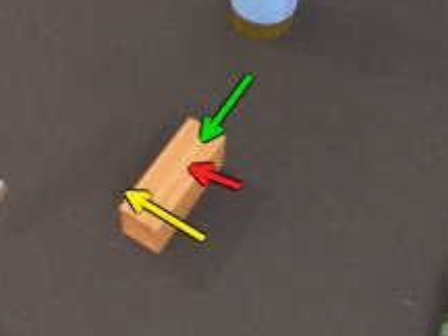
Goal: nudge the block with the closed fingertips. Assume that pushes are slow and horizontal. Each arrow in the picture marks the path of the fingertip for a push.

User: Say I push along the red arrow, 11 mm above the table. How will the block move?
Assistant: It slides, and turns counterclockwise by about 25° (seen from above).
